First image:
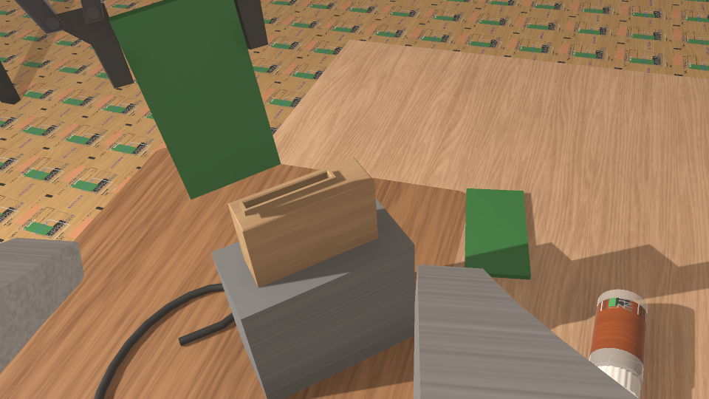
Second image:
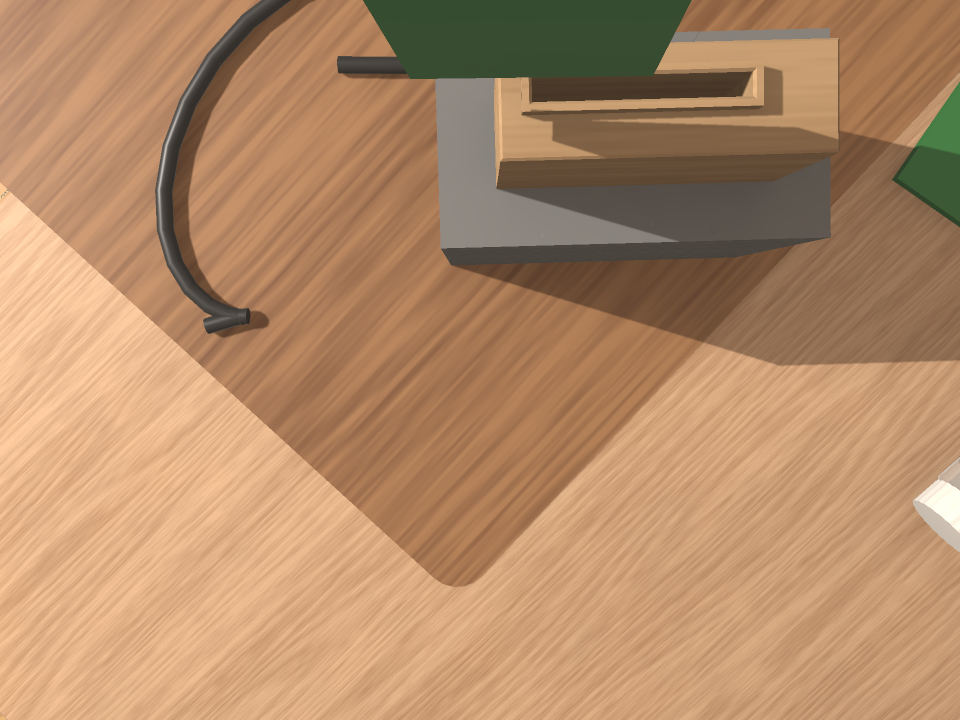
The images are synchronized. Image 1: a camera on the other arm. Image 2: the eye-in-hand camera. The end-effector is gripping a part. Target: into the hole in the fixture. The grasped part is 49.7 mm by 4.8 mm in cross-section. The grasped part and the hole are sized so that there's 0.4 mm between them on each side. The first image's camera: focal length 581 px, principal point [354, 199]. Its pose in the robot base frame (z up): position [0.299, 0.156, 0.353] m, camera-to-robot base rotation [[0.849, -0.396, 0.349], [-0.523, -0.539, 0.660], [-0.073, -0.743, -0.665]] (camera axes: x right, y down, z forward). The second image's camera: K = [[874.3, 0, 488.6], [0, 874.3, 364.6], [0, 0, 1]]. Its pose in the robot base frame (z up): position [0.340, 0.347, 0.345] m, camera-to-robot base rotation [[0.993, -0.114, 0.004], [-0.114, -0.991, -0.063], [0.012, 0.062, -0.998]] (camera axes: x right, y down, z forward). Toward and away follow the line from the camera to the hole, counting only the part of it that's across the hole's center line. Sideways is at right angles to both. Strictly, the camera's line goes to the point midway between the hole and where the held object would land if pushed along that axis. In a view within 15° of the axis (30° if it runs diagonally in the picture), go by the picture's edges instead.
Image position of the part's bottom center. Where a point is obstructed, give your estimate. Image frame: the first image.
[235, 179]

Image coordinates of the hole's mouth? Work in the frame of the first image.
[287, 188]

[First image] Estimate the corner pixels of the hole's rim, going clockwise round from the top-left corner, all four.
[243, 201], [326, 171], [330, 176], [246, 207]

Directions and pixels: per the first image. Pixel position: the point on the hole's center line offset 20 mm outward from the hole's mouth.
[282, 160]

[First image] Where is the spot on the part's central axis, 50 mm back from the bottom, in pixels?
[206, 100]

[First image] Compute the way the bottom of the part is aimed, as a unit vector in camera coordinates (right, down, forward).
[0.13, 0.71, 0.69]

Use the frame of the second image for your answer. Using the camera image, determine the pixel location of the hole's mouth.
[643, 86]

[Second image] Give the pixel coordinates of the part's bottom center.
[530, 65]

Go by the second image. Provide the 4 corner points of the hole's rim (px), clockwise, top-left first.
[531, 76], [753, 70], [754, 95], [532, 101]

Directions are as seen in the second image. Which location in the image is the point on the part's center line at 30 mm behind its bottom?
[528, 19]

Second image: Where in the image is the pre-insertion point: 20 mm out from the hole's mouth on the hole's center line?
[661, 60]

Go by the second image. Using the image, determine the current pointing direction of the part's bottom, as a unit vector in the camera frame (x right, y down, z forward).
[0.06, -0.08, 1.00]

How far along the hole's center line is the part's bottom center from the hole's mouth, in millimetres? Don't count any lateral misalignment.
18.7 mm

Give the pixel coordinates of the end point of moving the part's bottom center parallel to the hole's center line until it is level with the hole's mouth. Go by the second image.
[525, 88]

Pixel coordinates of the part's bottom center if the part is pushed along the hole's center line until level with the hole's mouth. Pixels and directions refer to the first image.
[242, 205]

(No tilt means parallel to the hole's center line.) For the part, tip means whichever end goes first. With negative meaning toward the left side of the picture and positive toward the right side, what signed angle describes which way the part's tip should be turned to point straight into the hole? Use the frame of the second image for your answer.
-3°

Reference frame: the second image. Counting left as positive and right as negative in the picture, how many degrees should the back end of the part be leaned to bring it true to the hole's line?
-3°

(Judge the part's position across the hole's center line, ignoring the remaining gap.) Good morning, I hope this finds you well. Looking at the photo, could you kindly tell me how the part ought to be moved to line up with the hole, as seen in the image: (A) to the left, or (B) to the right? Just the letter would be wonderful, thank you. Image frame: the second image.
B

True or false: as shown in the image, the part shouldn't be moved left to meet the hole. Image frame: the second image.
True

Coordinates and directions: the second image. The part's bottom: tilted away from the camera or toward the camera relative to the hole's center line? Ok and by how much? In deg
Away, 3°

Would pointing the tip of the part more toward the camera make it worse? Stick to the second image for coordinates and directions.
No

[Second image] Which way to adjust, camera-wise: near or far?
Far.

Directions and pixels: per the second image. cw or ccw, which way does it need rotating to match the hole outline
ccw

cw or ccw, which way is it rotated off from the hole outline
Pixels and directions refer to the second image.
cw

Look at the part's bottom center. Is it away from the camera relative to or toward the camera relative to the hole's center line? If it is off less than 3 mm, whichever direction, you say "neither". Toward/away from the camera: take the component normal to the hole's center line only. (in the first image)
Toward

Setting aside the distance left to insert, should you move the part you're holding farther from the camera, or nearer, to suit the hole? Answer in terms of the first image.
Farther

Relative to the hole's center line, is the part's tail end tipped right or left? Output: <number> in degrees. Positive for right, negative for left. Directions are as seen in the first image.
-4

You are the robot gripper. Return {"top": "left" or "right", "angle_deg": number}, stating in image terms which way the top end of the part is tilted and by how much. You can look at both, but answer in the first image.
{"top": "left", "angle_deg": 4}
